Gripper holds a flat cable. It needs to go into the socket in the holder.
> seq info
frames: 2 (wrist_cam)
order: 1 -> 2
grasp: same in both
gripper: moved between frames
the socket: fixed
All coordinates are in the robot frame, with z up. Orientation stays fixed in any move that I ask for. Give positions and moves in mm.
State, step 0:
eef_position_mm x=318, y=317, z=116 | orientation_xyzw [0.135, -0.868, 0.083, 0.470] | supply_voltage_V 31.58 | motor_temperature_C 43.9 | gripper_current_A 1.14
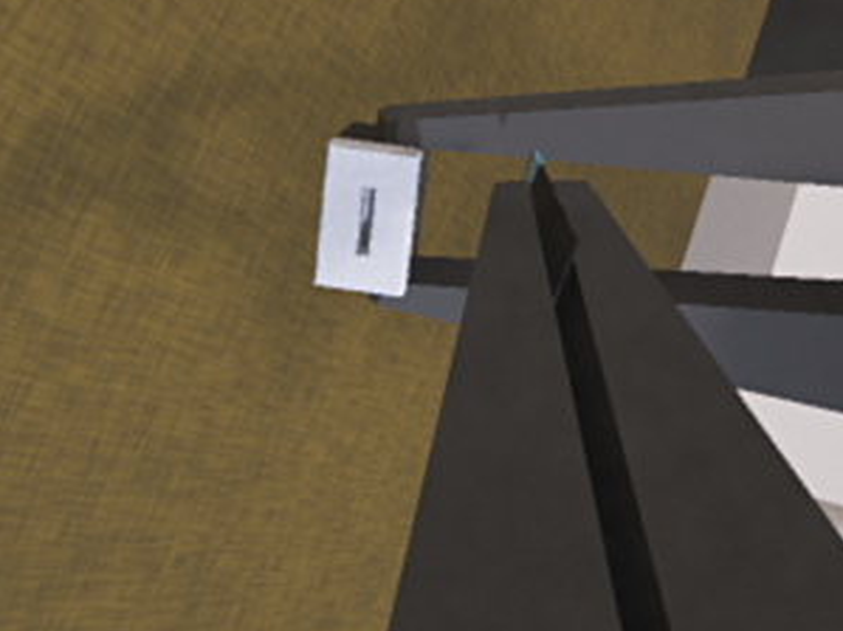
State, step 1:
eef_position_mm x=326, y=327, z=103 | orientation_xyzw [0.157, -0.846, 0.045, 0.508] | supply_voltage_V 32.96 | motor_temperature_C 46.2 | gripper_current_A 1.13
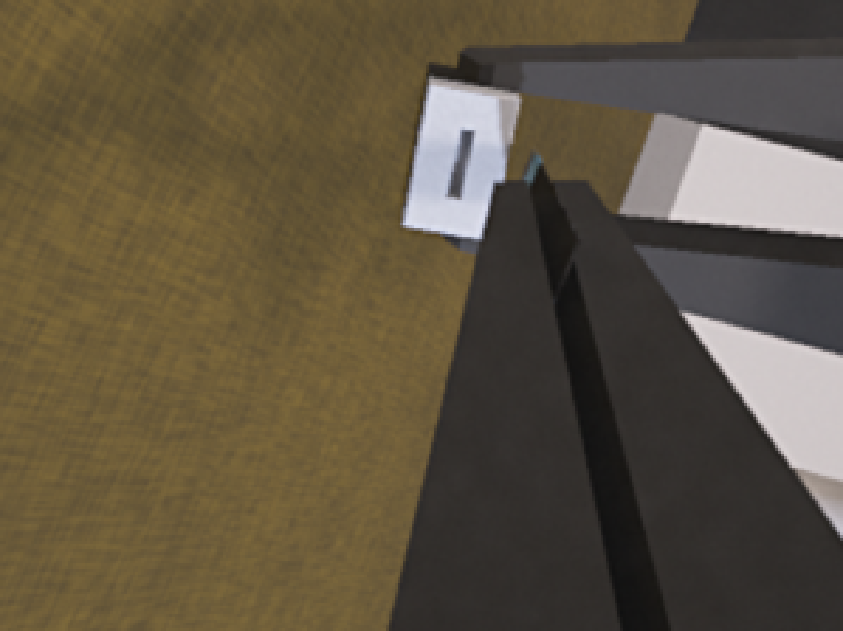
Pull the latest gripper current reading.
1.13 A

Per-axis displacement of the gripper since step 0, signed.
x=8, y=10, z=-13

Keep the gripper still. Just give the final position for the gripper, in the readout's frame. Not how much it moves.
x=326, y=327, z=103
